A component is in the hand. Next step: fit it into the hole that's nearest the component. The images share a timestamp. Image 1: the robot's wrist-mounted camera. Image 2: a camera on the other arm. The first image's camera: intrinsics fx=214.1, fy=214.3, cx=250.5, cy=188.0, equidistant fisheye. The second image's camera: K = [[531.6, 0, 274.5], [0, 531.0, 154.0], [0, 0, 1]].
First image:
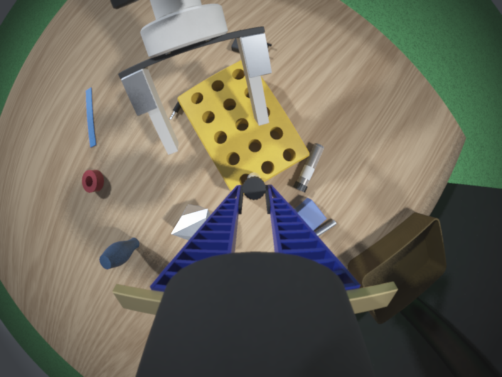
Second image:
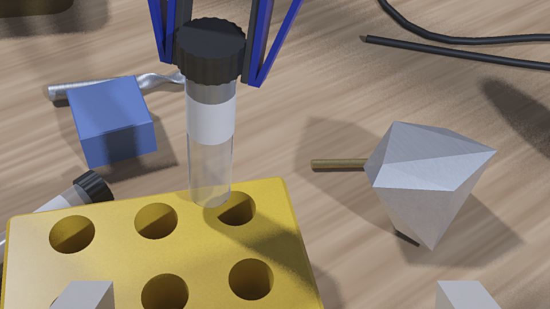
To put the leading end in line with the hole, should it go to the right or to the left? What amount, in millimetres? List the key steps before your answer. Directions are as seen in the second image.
Leading end at [209, 192], hole at [235, 208]
Gap along the axis ≈ 8.4 mm
Pushed straight in, it lands at [210, 204]
Its miss has a component of 25.0 px to the left
Scale that way ≈ 2.53 px/mm
Offset = 25.0 / 2.53 = 9.9 mm
Final answer: 9.9 mm right

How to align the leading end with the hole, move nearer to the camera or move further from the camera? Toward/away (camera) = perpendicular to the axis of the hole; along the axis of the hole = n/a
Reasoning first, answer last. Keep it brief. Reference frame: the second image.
Leading end at [209, 192], hole at [235, 208]
Gap along the axis ≈ 8.4 mm
Pushed straight in, it lands at [210, 204]
Its miss has a component of 3.8 px further from the camera
Scale that way ≈ 2.13 px/mm
Offset = 3.8 / 2.13 = 1.8 mm
Final answer: nearer

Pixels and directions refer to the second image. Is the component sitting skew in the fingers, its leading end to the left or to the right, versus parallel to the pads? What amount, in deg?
0°

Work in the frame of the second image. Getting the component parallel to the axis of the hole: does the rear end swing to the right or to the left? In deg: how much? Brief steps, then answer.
Leading end at [209, 192]
50 mm back along its center line: [210, 95]
If it were straight, that would be at [206, 102]
The difference has a component of 4.0 px to the right
At about 3.22 px/mm, that's 4.0 / 3.22 = 1.2 mm
Its rear end leans asin(1.2 / 50) = 1° that way, so its leading end points to the left
Final answer: 1° left

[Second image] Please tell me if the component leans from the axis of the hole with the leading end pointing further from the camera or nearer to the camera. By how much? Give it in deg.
3° nearer

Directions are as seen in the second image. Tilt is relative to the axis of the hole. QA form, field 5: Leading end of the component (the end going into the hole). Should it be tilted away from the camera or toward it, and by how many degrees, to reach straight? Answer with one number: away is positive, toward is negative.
3°
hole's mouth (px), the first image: [246, 180]
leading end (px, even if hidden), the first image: [254, 179]
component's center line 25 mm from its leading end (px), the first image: [254, 181]
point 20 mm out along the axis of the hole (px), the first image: [245, 181]
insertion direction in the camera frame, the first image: [0.01, -0.09, 1.00]
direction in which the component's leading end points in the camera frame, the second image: [-0.10, 0.67, 0.74]
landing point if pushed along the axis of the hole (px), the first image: [254, 178]

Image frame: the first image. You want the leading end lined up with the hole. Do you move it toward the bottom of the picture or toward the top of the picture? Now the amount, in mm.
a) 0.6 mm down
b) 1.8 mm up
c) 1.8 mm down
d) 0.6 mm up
c

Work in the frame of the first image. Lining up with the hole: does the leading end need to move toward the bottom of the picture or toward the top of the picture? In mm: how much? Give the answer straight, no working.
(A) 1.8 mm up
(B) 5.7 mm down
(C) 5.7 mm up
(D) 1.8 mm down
D
